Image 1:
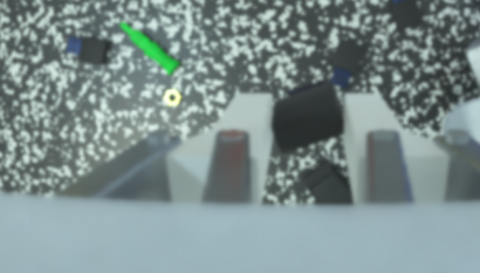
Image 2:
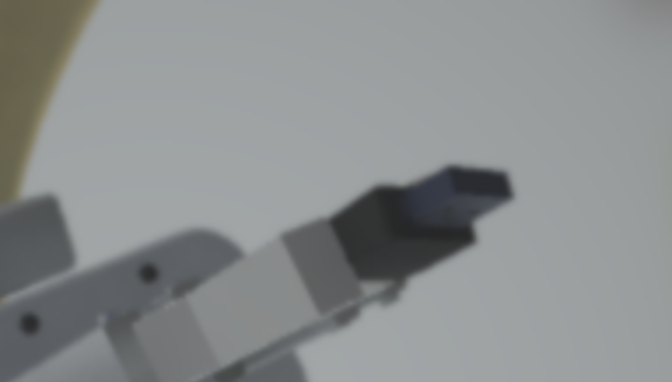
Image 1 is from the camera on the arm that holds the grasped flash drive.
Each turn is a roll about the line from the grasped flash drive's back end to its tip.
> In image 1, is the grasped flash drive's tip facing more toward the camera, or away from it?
away
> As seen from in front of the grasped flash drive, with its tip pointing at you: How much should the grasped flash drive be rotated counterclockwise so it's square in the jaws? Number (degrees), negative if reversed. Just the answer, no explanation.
20
